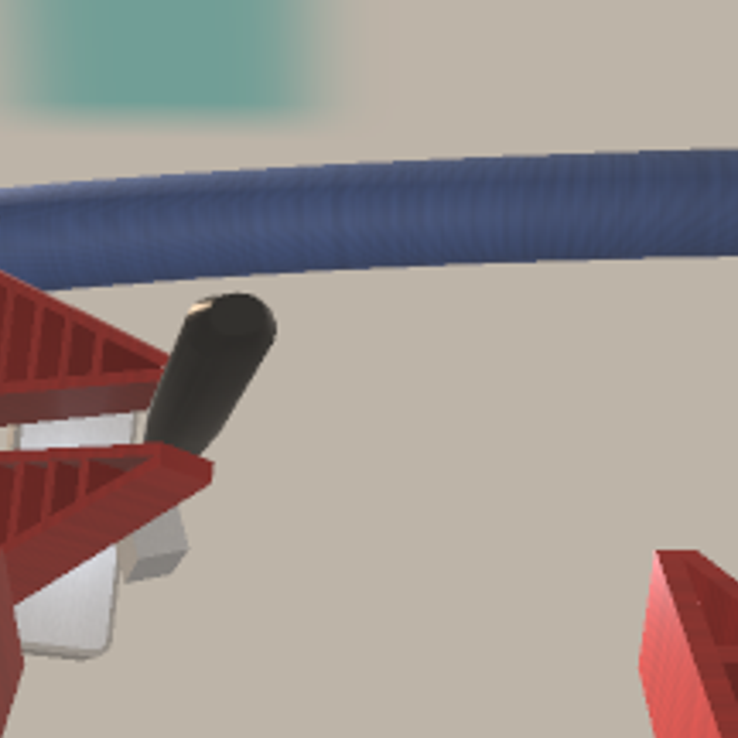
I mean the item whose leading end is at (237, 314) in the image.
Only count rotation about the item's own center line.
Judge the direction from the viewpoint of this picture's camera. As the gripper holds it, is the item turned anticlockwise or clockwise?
Anticlockwise
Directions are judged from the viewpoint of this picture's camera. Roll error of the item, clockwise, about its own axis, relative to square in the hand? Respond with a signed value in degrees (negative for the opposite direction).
-20
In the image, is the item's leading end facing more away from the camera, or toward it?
Toward
